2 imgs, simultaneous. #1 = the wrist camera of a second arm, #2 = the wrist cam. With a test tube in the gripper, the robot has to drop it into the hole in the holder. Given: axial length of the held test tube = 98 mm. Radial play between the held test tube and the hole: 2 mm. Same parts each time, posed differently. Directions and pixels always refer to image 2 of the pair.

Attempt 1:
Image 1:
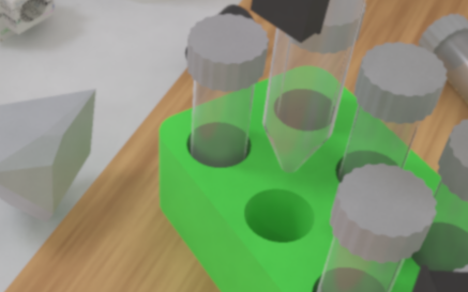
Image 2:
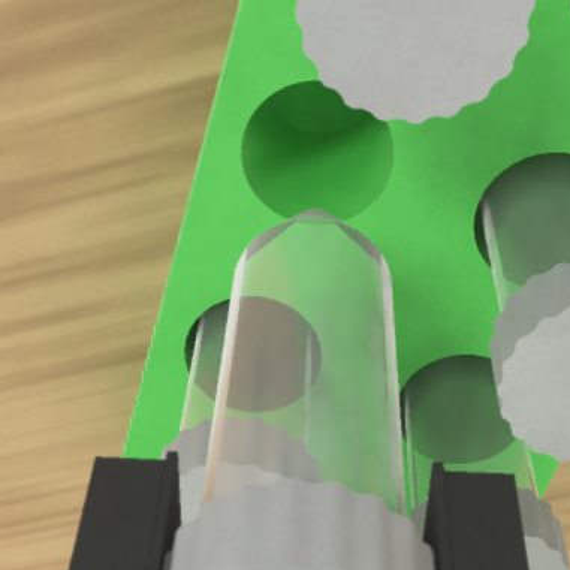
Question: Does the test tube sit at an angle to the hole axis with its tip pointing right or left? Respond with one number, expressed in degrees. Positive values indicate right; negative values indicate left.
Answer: 0.0

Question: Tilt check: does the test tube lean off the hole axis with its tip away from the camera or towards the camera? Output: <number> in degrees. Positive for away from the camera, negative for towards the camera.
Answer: 0.0

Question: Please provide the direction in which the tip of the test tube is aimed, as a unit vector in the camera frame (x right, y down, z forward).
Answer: [0.02, -0.60, 0.80]

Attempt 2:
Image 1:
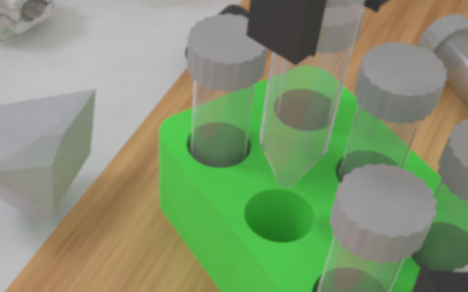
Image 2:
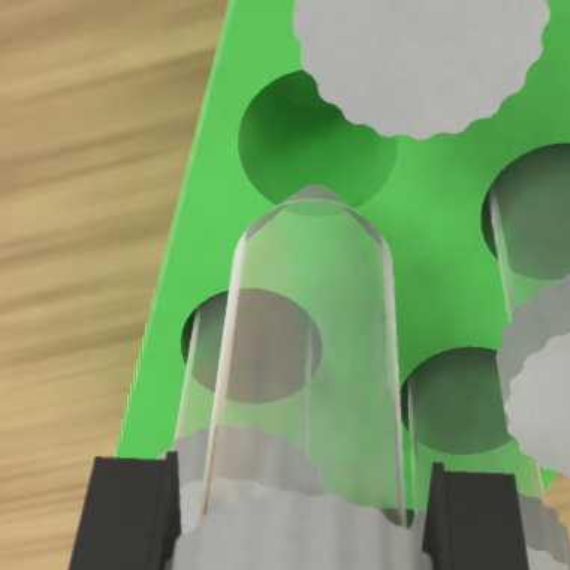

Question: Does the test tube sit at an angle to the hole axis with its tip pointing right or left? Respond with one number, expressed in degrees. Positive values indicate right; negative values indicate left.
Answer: 0.0

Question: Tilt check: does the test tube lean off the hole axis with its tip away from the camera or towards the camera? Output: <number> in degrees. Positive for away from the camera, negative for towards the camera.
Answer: 0.0

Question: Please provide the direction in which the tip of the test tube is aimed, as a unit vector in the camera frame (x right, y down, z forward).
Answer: [0.02, -0.65, 0.76]

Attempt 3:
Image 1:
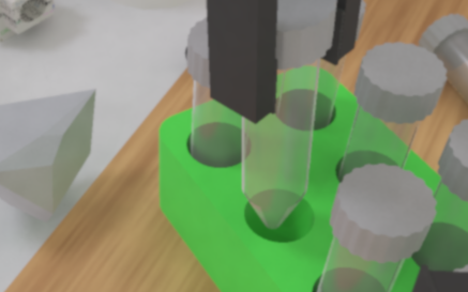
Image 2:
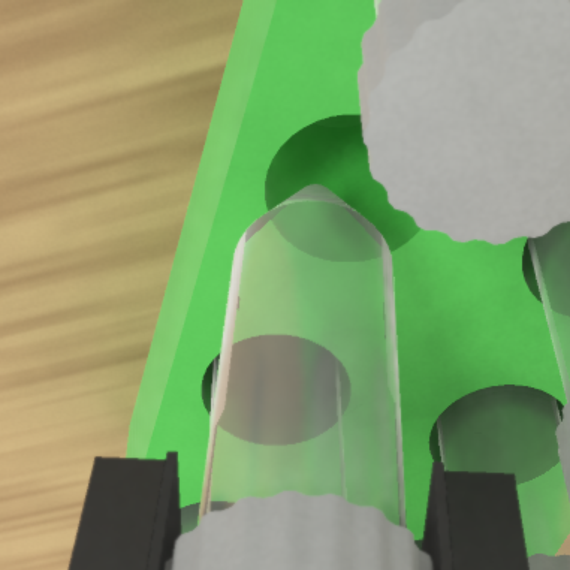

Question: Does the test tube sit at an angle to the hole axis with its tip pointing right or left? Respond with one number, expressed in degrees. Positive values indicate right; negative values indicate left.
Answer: 2.2

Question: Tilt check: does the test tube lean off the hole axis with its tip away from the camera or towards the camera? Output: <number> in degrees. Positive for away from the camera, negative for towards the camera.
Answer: 4.5

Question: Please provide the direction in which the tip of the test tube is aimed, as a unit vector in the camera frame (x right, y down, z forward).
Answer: [0.02, -0.65, 0.76]

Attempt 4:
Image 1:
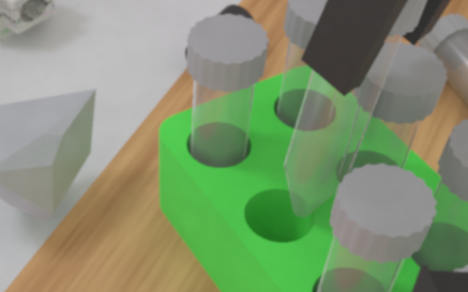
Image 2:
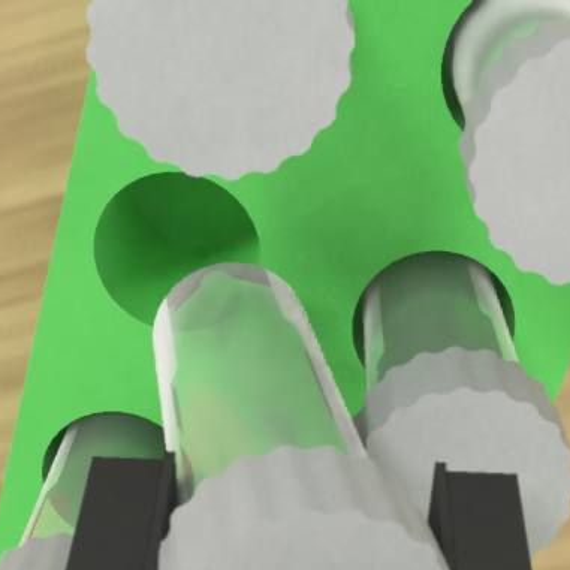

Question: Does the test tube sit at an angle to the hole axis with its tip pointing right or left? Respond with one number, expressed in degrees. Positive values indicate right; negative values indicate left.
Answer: -9.7

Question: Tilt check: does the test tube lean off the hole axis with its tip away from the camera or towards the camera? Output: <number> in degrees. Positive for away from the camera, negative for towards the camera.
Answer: 3.3

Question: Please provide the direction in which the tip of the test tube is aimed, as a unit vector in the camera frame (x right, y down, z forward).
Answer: [-0.16, -0.46, 0.87]
